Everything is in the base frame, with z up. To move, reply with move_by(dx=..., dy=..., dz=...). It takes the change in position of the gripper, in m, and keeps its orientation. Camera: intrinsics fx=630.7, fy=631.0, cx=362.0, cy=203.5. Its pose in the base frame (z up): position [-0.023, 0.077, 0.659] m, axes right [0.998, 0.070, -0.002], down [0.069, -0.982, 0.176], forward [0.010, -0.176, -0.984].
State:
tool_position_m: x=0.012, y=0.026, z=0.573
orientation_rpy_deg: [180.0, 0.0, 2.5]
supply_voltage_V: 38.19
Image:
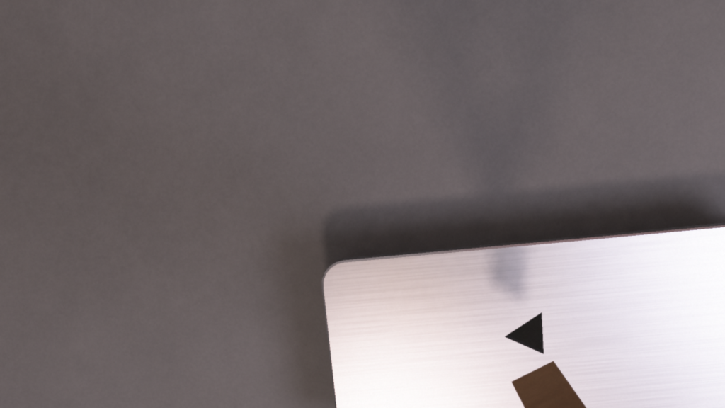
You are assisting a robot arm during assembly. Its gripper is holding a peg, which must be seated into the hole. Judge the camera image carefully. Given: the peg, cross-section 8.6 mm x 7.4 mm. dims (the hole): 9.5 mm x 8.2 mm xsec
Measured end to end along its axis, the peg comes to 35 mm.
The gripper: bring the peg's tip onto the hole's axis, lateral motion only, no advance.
move_by(dx=0.003, dy=0.002, dz=0.000)
